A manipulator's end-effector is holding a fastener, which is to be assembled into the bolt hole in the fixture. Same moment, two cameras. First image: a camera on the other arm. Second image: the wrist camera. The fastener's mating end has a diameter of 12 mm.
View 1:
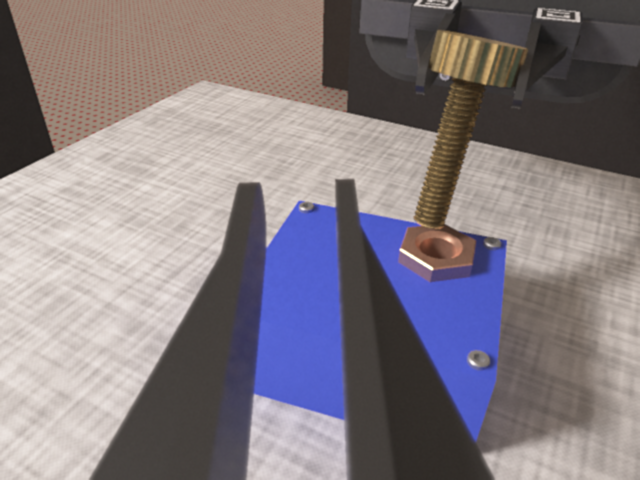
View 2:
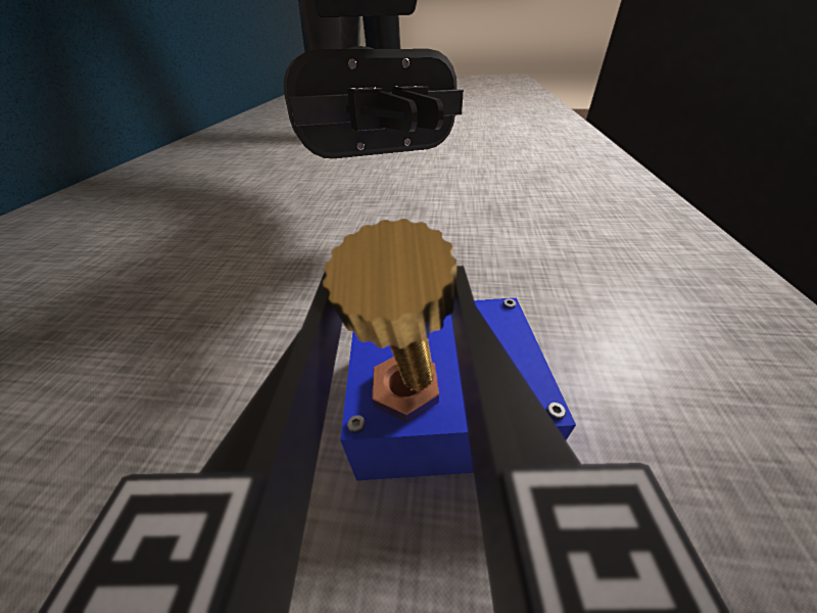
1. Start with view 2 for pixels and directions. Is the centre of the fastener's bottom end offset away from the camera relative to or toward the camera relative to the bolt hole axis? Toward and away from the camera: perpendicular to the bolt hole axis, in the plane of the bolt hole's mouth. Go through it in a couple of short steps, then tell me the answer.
View 2: tip at (418,376), bolt hole at (404,379)
View 1: tip at (428,222), bolt hole at (438,244)
Let g be the gap along the axis, d the offset away from view 2's camera, and s the offset to the right in view 2
s ≈ 5.2 mm
In view 2 it looks 0.7 mm out along the axis: 0.57 g + 0.82 d - 0.03 s = 0.7
In view 1 it looks 7.4 mm out along the axis: 0.81 g - 0.59 d + 0.03 s = 7.4
Solving: g = 6.4 mm, d = -3.4 mm
Answer: Toward
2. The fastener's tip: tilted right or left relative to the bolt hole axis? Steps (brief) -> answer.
Tip at (418,376)
50 mm back along its center line: (398,301)
If it were straight, that would be at (414,268)
The difference has a component of 18.2 px left
At about 3.81 px/mm, that's 18.2 / 3.81 = 4.8 mm
Its top leans asin(4.8 / 50) = 6° that way, so its tip points right
Answer: Right
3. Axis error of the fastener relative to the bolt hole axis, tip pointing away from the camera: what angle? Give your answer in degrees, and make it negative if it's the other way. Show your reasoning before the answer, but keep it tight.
If it were straight, the fastener would be seen about 35° from end-on
It's seen about 22° from end-on
Its top leans 35 - 22 = 13° toward the camera, so its tip points away from the camera
Answer: 13
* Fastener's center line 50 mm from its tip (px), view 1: (468,84)
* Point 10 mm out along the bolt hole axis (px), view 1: (442,222)
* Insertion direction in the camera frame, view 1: [-0.01, 0.80, 0.60]
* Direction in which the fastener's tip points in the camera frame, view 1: [-0.18, 0.89, 0.43]
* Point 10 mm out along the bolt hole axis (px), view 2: (403,364)
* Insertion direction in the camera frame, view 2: [0.04, 0.75, 0.66]
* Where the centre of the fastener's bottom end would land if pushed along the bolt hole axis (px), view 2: (418,386)
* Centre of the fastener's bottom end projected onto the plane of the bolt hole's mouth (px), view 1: (426,236)
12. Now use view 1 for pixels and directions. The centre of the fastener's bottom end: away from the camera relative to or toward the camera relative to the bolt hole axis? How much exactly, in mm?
Away, 3.7 mm
